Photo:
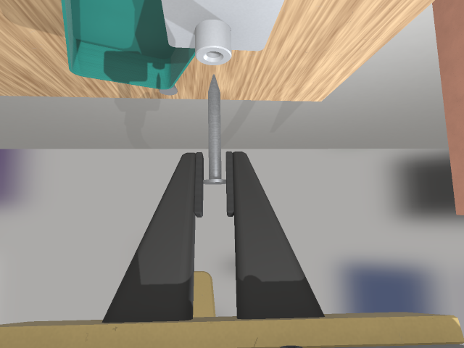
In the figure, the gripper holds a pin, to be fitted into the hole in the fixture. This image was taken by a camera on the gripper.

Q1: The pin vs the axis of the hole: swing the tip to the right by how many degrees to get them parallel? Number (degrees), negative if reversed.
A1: 0
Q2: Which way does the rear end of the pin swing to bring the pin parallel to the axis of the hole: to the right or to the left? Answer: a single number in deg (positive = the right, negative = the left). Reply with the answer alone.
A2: 0
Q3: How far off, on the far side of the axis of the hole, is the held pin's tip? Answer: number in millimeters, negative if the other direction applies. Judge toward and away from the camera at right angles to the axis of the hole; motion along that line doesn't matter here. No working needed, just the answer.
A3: 0
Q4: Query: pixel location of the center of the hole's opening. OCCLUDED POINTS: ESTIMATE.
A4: (213, 56)
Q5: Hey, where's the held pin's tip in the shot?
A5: (213, 74)
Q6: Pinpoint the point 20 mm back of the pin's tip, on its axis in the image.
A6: (214, 128)
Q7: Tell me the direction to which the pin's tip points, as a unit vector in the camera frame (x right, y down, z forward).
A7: [-0.02, -0.99, 0.12]
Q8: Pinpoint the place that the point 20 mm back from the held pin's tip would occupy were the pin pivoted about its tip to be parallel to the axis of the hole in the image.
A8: (214, 128)
